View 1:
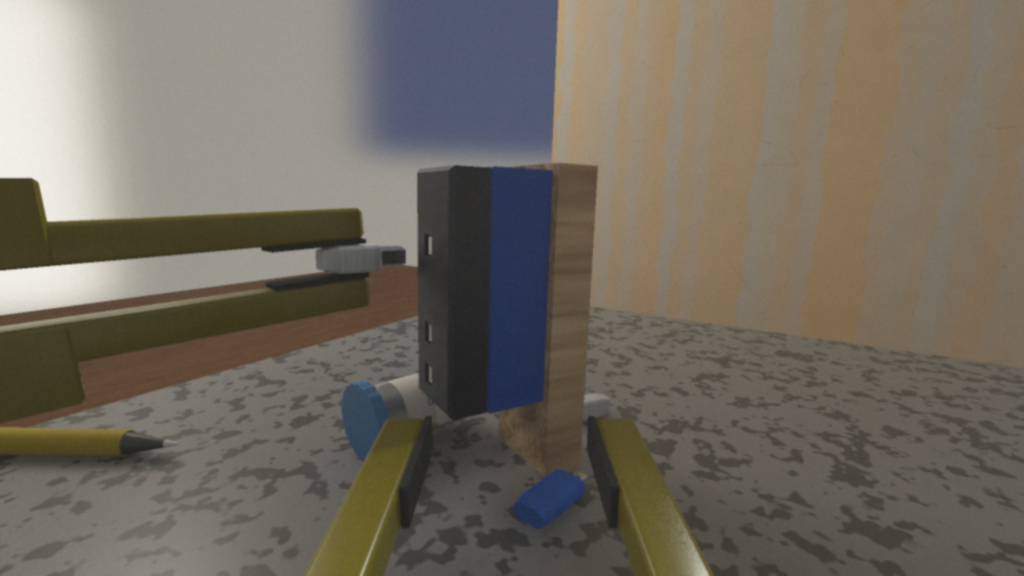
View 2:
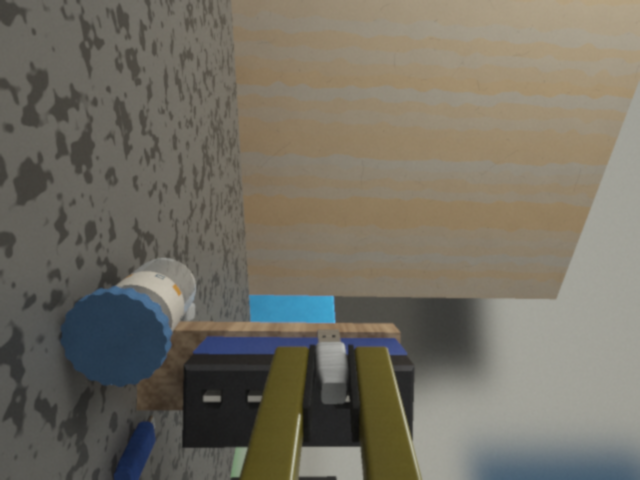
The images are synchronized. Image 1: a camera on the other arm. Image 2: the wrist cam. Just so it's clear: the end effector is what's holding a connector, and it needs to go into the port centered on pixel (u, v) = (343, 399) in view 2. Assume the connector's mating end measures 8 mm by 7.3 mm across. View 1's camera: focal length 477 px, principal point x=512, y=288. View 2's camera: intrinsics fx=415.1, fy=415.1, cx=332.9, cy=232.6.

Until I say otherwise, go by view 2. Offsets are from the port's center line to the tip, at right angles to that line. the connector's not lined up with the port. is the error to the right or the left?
to the left
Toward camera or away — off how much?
25 mm toward the camera.
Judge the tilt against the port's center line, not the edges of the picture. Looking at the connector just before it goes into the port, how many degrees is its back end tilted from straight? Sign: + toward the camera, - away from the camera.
-13.5°
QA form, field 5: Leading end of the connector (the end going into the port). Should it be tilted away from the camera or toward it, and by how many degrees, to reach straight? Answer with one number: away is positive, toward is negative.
13.5°
